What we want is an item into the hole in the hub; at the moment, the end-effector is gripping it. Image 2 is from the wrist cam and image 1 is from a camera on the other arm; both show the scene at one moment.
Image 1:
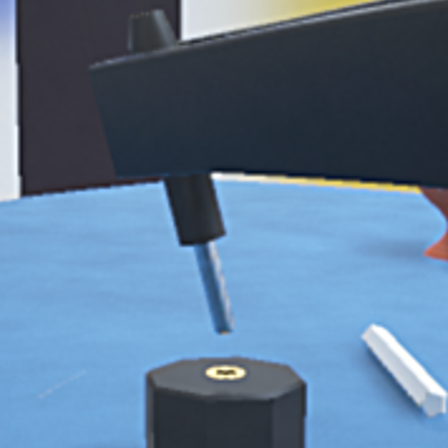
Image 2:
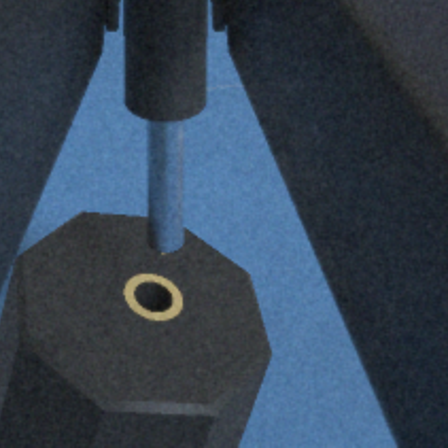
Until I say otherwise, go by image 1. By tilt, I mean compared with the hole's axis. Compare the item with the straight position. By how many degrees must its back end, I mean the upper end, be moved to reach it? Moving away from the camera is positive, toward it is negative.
+6.0°

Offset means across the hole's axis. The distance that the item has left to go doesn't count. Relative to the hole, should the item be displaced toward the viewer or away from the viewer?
Away from the viewer

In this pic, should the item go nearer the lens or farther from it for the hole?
Farther

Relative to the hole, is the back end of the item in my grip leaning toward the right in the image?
No

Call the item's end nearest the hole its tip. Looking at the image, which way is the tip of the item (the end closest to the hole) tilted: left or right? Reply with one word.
right
